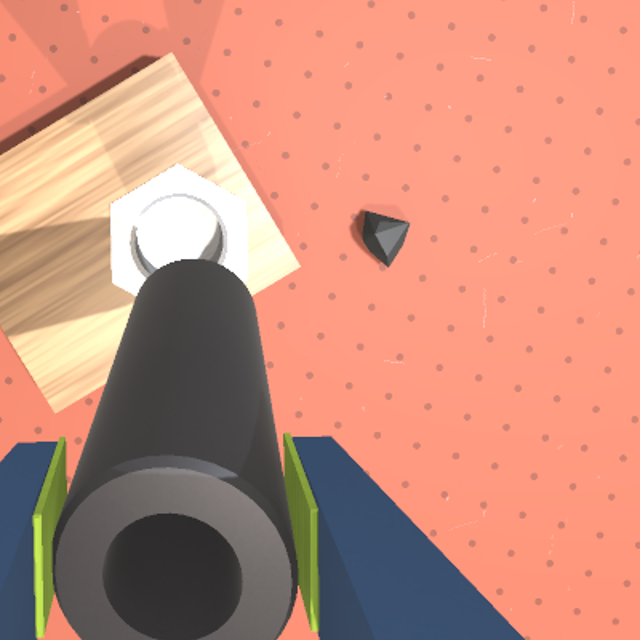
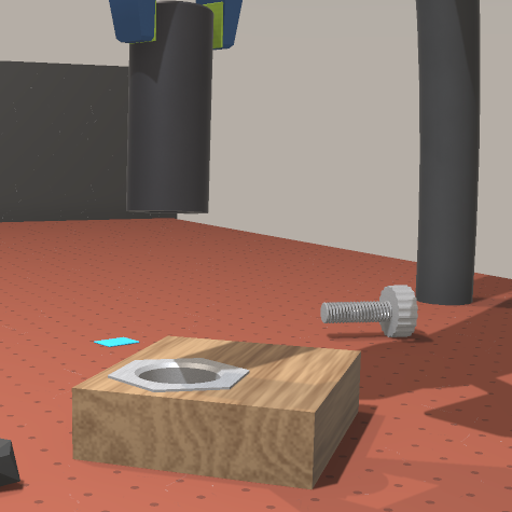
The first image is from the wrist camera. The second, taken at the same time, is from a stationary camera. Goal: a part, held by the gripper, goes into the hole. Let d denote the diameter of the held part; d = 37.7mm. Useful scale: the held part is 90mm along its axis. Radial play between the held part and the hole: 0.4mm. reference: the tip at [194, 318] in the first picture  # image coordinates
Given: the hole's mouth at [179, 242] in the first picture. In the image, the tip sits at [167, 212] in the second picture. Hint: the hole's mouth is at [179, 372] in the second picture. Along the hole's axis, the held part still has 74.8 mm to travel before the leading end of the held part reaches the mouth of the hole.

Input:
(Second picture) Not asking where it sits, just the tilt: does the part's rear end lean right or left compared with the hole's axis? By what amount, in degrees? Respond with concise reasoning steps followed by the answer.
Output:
Tip at [167, 212]
50 mm back along its center line: [169, 101]
If it were straight, that would be at [168, 99]
The difference has a component of 1.7 px right
At about 2.22 px/mm, that's 1.7 / 2.22 = 0.8 mm
Its rear end leans asin(0.8 / 50) = 1° that way, so its tip points left
=> 1° right
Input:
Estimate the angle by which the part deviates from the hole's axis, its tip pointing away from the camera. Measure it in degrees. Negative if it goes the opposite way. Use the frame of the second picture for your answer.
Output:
-6
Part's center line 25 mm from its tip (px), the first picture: [190, 359]
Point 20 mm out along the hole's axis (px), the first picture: [179, 254]
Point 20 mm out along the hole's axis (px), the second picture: [180, 330]
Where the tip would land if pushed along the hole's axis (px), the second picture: [166, 371]
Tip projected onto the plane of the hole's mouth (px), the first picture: [187, 256]
